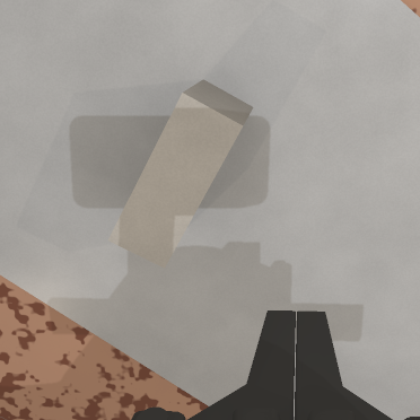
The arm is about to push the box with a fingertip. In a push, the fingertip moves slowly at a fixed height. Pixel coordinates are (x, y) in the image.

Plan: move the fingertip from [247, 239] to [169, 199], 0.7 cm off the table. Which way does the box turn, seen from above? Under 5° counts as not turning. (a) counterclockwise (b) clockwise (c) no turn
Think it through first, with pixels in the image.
In the image, it goes mostly left.
The center of mass is at [184, 170]. Projected to the push's height, it's at [190, 162].
The push's line passes below the center of mass.
Pushing left, below the center of mass, turns it clockwise.
Answer: b
